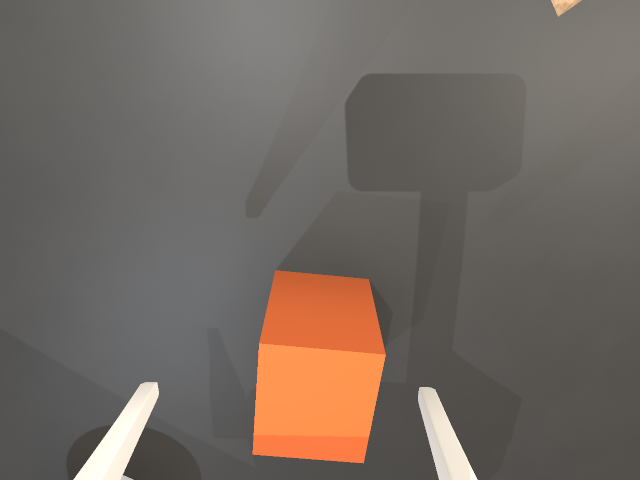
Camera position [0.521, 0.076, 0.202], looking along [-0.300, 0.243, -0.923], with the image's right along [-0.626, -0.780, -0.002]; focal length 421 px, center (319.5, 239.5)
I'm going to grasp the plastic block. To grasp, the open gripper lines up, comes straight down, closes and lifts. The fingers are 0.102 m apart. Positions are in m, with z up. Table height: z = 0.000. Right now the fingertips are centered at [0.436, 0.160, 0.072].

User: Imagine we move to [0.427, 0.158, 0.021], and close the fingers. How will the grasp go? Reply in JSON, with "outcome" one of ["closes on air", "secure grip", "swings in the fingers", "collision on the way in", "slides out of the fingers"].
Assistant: {"outcome": "secure grip"}
